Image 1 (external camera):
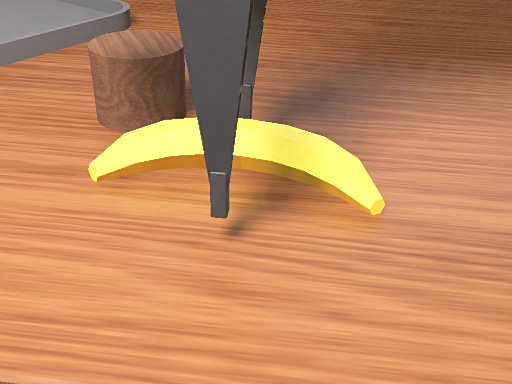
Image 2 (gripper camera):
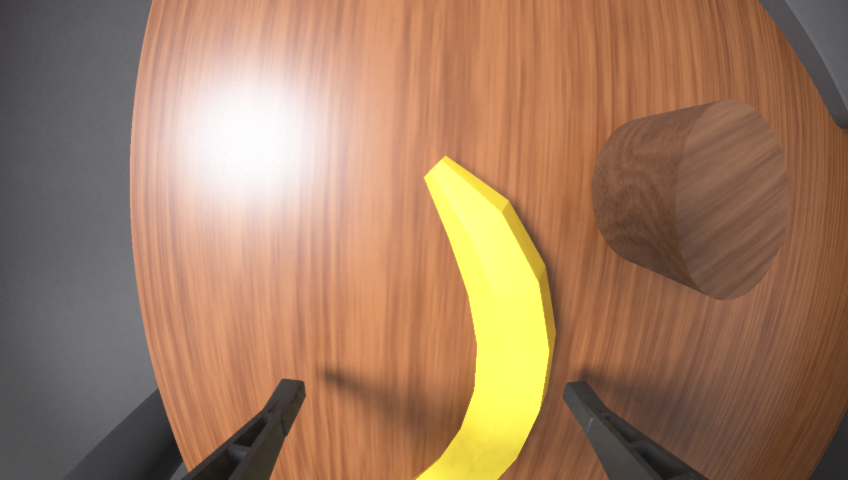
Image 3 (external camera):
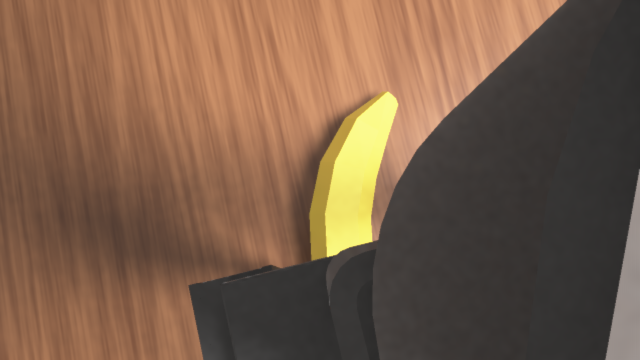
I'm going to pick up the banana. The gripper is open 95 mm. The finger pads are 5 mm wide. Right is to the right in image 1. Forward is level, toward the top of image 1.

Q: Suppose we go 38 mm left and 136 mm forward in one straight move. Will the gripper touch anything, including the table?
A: Yes.
